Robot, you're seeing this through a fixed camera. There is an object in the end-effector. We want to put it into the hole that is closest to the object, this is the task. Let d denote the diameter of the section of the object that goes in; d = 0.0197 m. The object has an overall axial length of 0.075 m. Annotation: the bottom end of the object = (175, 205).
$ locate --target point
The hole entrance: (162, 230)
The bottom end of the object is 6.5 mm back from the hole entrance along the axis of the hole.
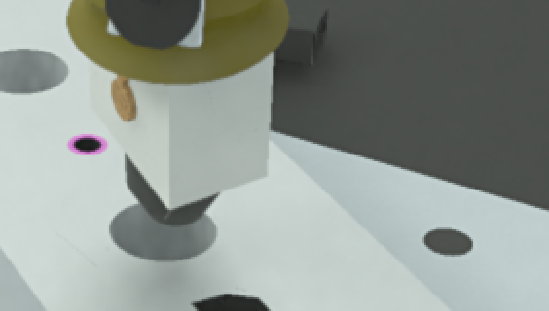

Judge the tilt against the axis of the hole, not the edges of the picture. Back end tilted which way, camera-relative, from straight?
Toward the camera.
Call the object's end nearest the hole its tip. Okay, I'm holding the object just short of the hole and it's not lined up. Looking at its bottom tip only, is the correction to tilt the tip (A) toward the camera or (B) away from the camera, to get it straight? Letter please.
A
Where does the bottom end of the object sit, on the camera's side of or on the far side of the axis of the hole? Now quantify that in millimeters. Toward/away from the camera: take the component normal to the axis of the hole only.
1 mm to the camera's side
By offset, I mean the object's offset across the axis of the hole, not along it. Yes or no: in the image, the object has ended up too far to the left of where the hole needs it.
No
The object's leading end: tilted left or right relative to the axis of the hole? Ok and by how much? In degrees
2° right
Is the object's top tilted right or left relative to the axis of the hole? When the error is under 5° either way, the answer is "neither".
neither
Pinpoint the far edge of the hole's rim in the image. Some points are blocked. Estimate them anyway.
(164, 200)
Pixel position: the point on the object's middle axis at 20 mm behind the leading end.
(176, 127)
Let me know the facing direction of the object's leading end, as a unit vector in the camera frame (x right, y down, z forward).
[0.07, 0.74, 0.67]
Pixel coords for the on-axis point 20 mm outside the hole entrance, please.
(166, 145)
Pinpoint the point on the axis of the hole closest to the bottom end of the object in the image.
(164, 203)
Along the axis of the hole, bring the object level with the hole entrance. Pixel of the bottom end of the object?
(174, 232)
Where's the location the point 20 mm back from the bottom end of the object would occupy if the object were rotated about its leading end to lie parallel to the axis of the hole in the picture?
(179, 118)
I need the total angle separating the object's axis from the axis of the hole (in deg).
9
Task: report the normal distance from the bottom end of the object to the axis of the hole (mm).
2
